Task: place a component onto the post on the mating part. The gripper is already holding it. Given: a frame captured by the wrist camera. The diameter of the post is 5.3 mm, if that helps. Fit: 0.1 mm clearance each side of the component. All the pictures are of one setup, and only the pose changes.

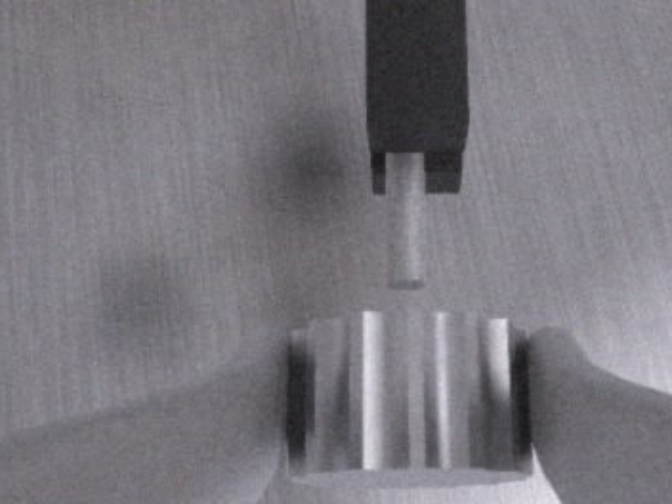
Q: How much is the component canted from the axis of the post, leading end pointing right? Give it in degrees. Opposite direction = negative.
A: 0
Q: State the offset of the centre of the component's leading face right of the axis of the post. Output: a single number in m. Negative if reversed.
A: 0.000
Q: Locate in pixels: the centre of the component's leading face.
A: [407, 337]
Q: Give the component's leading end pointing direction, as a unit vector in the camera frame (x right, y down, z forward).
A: [-0.01, -0.95, 0.31]

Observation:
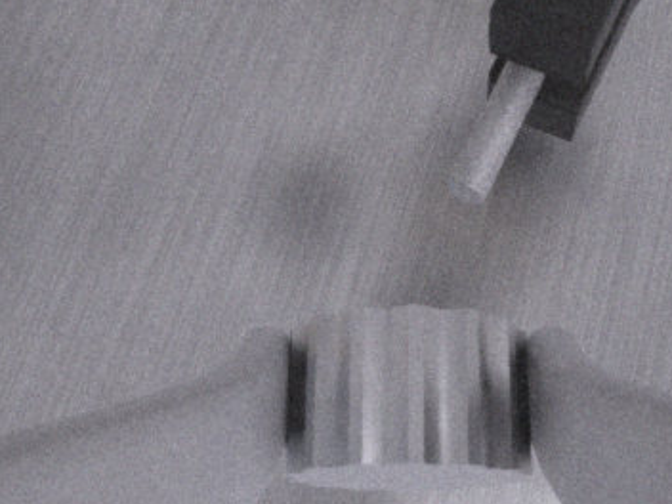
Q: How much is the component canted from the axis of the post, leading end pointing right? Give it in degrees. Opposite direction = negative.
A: -25
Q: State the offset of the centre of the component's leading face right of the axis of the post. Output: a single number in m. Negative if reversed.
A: 0.002
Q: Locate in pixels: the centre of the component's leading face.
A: [408, 337]
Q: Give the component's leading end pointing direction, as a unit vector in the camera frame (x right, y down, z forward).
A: [0.00, -0.94, 0.34]

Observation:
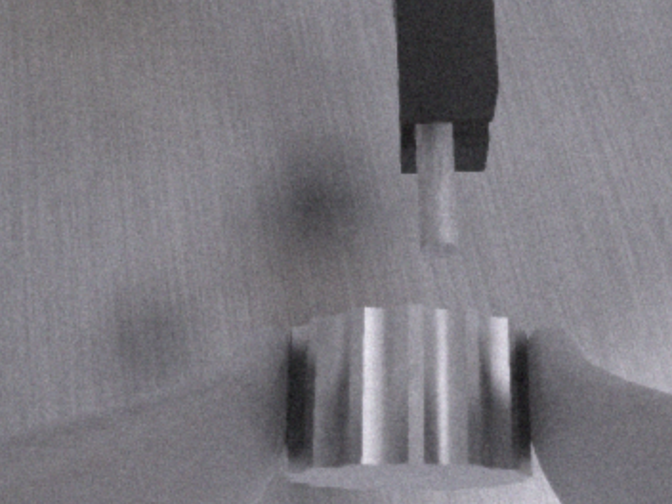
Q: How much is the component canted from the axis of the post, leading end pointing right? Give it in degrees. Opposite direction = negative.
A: 2
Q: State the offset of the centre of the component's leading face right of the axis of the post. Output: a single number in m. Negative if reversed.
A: -0.005
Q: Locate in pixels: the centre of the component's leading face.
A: [408, 337]
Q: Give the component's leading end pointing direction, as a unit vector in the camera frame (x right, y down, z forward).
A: [0.00, -0.94, 0.34]

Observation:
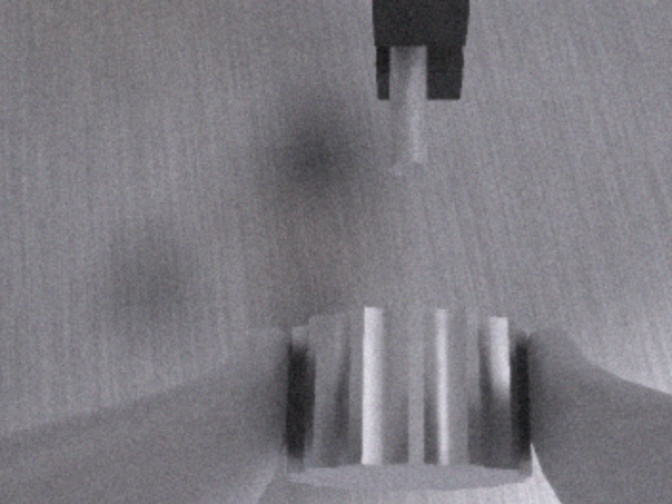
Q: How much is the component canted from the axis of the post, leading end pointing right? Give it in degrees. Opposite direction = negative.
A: 0
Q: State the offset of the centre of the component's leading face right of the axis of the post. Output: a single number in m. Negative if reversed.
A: 0.000
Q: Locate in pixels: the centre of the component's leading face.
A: [408, 337]
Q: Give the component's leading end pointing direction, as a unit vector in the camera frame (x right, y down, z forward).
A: [0.00, -0.94, 0.34]

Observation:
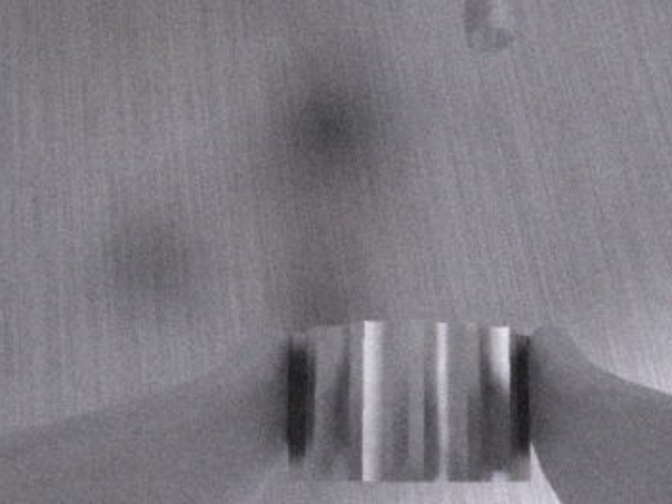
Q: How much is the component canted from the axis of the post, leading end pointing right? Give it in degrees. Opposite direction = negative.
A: 0
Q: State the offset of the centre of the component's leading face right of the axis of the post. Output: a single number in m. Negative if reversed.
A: -0.010
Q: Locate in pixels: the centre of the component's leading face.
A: [408, 338]
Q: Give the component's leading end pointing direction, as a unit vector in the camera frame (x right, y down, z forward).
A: [0.00, -0.97, 0.23]
